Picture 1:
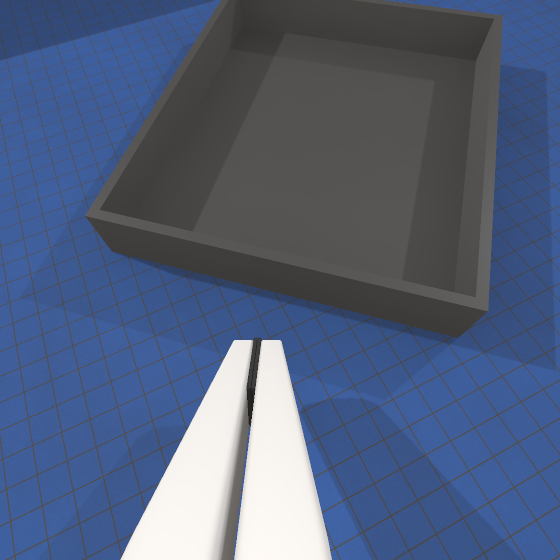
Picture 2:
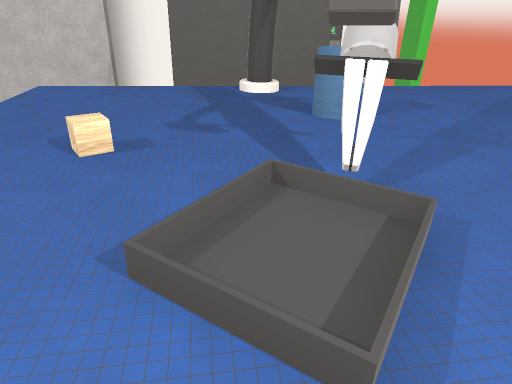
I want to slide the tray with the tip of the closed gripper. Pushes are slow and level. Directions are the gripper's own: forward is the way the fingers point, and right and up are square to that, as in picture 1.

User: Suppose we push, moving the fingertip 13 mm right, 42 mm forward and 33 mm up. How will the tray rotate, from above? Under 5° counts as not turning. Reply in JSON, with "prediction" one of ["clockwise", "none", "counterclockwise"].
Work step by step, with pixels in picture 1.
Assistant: The push goes from (258, 354) to (297, 217).
In picture 1, it goes mostly up.
The center of mass is at (322, 133). Projected to the push's height, it's at (324, 108).
The push's line passes through the center of mass.
Pushing up, through the center of mass, slides it with almost no turn.
Answer: {"prediction": "none"}

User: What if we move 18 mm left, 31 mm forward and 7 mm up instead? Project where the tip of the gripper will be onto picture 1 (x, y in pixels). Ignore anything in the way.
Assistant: (215, 292)

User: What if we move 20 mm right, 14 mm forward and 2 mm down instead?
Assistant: (317, 335)

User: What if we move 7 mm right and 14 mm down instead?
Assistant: (279, 389)

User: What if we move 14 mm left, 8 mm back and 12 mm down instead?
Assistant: (214, 402)

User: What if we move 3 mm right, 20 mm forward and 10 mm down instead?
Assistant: (271, 345)
